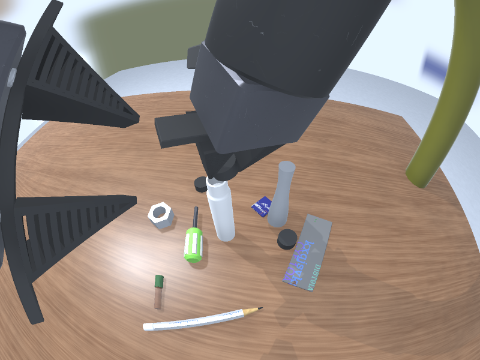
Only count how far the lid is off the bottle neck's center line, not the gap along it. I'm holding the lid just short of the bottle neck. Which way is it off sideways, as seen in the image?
Right.
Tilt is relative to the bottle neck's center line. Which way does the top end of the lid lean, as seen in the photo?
Left
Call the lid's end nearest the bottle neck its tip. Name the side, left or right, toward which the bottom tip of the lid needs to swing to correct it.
left
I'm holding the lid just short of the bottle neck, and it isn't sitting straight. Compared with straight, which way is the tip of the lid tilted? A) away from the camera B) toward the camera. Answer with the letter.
A
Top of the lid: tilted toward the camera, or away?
Toward
